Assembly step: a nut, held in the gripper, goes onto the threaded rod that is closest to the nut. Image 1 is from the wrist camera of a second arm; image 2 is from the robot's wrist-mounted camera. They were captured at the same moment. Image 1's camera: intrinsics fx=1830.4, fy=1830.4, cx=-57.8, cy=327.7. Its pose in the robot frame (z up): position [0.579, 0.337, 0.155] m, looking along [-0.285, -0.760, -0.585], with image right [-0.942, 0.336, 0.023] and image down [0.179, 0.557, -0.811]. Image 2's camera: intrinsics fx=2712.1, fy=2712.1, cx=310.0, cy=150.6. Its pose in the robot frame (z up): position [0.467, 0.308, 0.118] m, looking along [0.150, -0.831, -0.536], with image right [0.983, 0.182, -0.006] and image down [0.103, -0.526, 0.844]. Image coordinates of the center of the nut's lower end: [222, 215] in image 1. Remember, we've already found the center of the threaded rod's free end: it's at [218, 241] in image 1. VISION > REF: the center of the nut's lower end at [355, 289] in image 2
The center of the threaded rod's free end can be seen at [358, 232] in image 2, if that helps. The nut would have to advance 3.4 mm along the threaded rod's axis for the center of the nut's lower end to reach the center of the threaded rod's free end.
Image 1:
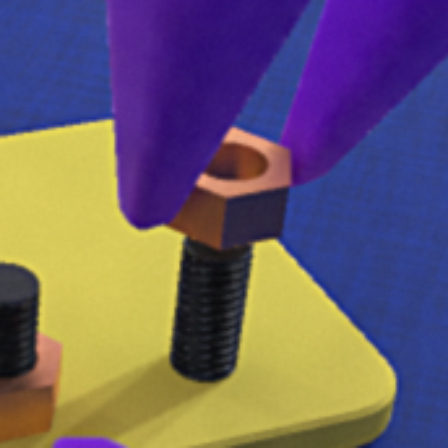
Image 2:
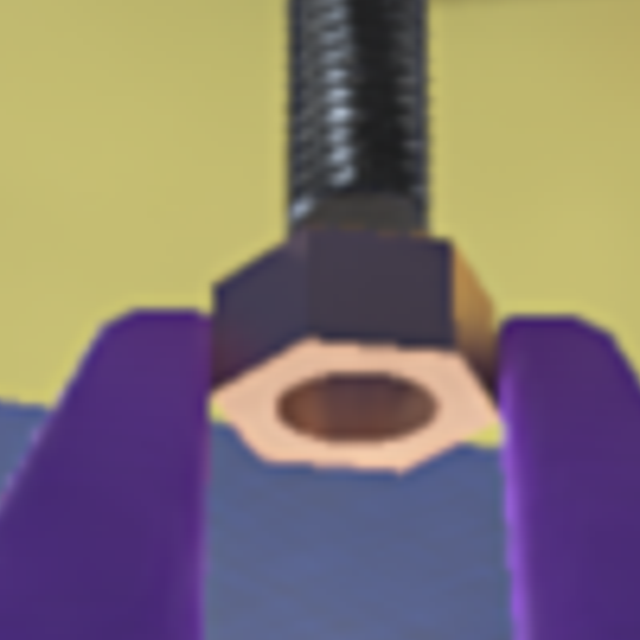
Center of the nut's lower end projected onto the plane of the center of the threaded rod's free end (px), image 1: [219, 241]
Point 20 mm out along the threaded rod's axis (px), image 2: [359, 591]
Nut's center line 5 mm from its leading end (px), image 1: [227, 175]
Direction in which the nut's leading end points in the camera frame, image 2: [0.00, -0.85, 0.53]
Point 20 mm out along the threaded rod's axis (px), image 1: [240, 79]
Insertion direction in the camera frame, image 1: [-0.02, 0.81, 0.58]
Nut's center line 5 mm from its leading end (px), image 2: [356, 376]
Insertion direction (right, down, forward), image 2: [0.01, -0.84, 0.54]
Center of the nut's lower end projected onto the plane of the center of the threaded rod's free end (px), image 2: [355, 233]
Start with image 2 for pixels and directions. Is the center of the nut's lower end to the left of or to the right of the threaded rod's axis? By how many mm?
0.1 mm left
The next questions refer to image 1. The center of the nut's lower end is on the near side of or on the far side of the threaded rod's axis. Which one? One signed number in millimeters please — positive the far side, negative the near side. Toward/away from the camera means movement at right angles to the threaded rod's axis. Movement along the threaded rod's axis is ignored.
0.1
